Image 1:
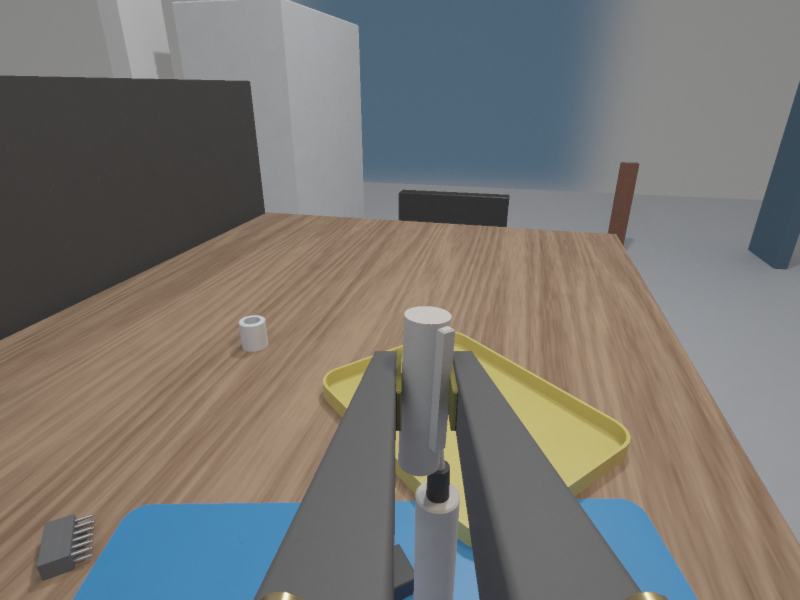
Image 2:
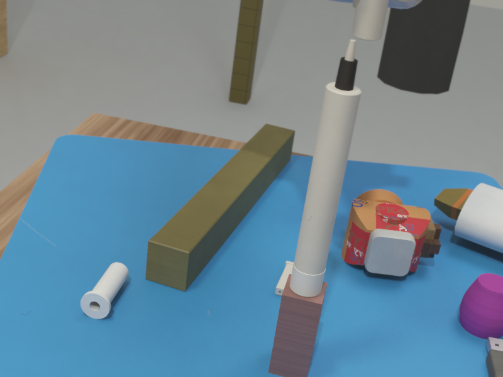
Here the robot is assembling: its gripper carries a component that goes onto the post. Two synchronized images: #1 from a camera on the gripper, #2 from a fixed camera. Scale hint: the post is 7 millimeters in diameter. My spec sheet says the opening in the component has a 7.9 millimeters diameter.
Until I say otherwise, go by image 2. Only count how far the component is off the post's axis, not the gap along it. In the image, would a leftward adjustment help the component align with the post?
Yes
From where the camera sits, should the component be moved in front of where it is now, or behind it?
in front
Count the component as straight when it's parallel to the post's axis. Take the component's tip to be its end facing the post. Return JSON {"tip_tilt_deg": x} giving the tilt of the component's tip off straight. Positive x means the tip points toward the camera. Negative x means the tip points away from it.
{"tip_tilt_deg": -4}
